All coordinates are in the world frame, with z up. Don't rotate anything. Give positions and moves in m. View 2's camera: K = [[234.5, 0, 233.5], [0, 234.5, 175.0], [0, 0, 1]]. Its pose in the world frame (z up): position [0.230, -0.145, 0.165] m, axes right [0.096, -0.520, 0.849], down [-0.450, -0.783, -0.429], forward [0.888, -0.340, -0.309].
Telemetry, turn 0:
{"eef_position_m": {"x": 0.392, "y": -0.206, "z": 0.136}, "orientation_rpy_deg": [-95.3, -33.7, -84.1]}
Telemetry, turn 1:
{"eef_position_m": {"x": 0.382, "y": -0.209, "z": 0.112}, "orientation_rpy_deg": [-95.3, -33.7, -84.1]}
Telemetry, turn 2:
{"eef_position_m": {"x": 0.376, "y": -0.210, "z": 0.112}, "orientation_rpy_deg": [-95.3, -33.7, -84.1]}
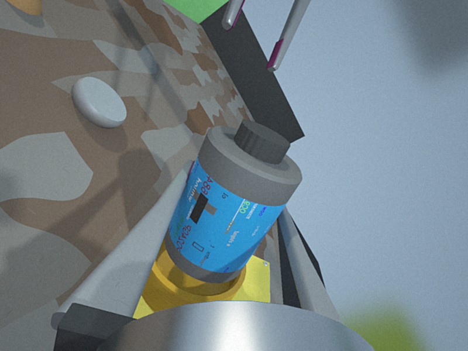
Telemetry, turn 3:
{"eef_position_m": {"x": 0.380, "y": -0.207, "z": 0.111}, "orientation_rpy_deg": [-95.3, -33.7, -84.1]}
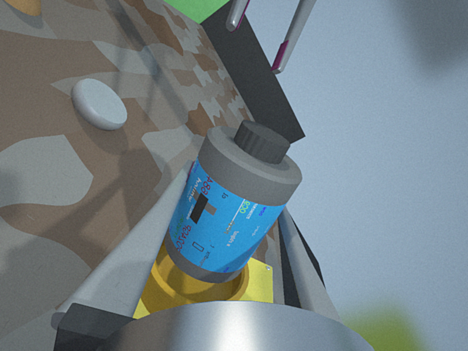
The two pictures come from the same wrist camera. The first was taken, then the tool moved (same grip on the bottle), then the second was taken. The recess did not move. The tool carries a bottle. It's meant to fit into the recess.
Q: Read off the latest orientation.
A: [-95.3, -33.7, -84.1]
